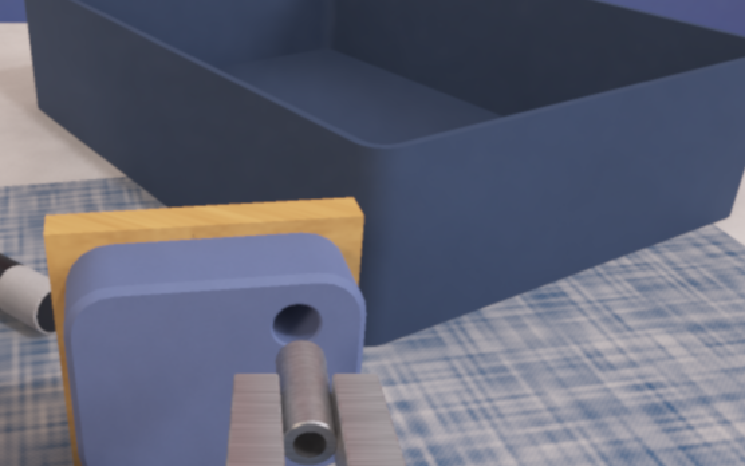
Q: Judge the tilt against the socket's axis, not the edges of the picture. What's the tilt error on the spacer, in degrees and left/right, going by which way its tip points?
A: 7.0° right

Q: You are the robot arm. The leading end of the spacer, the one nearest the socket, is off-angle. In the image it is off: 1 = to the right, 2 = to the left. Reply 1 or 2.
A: 1

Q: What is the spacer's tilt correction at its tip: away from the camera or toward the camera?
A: The tip needs 2.6° toward the camera.

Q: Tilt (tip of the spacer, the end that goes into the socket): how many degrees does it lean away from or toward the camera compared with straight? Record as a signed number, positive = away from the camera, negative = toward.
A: 2.6°

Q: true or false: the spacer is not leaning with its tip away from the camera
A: false

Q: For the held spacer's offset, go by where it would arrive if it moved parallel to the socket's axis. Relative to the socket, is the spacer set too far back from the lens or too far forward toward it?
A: Too far forward toward the lens, 3 mm.

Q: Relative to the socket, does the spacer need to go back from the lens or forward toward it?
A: Back from the lens, 3 mm.

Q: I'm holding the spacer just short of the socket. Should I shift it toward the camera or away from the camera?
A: I should shift it away from the camera.

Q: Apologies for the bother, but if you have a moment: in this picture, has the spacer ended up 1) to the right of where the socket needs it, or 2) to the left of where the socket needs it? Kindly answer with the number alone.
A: 2

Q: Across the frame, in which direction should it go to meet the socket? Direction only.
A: right

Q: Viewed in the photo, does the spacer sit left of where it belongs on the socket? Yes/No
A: Yes
